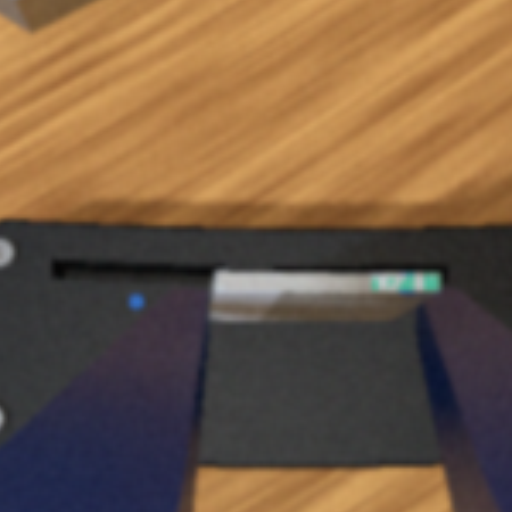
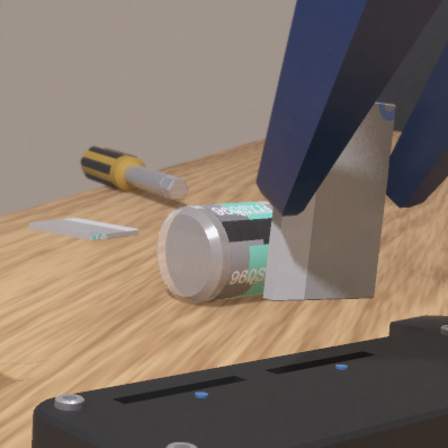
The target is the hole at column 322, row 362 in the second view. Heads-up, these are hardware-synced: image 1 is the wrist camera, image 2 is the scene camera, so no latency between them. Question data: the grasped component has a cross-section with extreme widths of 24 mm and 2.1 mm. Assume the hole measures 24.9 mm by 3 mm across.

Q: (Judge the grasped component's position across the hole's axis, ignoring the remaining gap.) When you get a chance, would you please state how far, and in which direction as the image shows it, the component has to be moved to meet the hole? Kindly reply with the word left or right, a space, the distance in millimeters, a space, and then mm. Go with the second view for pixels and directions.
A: right 1 mm

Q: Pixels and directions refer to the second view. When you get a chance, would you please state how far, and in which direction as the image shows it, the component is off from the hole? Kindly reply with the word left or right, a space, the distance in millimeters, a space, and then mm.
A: left 1 mm

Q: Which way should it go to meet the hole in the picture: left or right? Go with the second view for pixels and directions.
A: Right

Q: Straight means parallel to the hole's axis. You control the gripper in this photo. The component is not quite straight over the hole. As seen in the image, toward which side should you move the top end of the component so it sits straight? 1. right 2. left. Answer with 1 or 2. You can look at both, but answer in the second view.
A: 2

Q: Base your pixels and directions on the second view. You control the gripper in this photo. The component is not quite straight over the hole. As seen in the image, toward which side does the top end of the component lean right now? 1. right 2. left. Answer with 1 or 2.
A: 1

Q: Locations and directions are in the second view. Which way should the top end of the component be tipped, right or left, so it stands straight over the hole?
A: It should be tipped left.

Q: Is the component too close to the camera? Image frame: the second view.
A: Yes.

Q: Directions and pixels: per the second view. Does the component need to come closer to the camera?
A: No.

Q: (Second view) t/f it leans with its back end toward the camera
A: false

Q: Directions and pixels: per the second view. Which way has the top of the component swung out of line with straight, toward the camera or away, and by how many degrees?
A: Away from the camera, 3°

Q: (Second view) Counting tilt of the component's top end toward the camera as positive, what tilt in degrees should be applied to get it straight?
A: 3°
